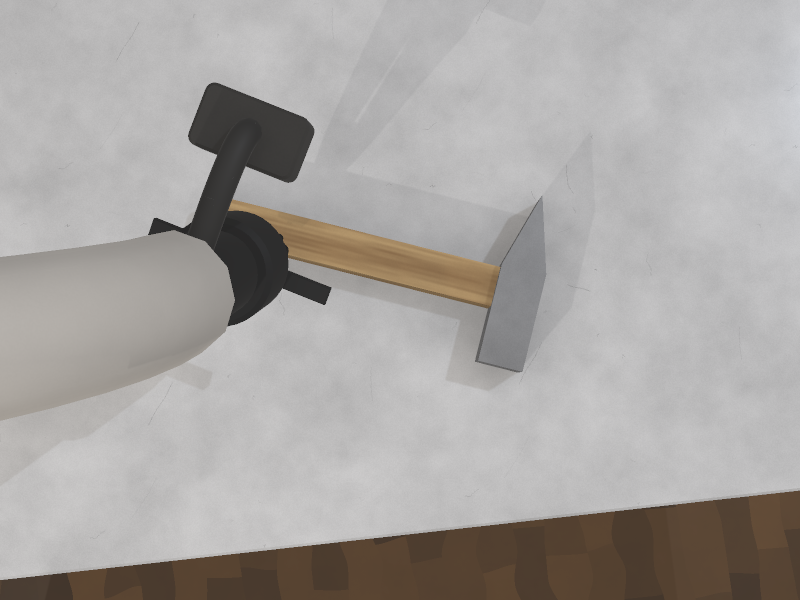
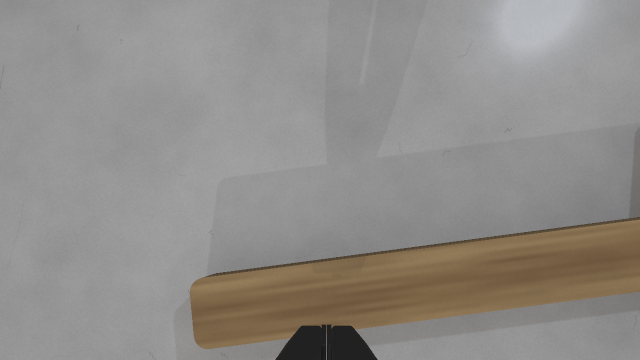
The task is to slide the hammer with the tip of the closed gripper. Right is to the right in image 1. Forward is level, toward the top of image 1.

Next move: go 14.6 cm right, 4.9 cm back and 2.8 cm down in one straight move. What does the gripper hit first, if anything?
The hammer
